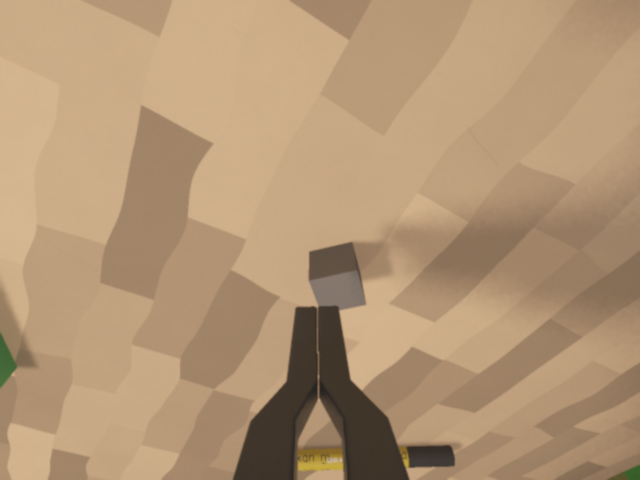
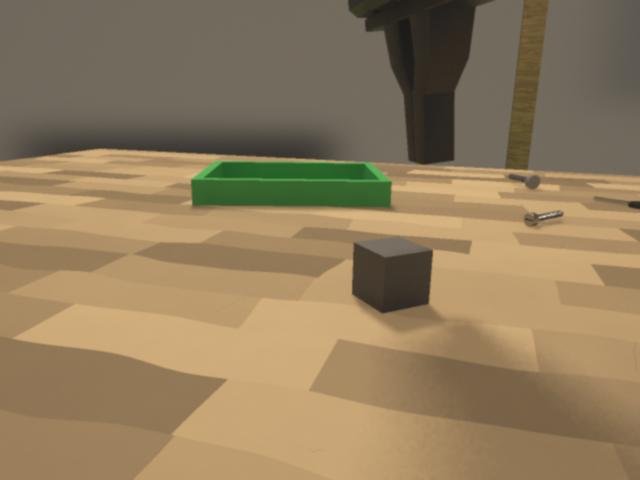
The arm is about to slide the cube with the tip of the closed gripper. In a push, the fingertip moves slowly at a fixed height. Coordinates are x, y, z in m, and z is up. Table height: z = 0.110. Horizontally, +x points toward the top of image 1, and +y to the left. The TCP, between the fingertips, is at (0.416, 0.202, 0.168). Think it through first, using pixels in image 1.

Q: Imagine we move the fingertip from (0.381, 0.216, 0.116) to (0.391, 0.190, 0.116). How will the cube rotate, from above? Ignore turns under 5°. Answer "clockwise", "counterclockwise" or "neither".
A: Center of mass: (336, 277)
Path: (291, 292) to (338, 277)
Looking along the push, its line passes 0.006 m right of the center of mass.
Pushing on the right turns it counterclockwise.
Answer: counterclockwise
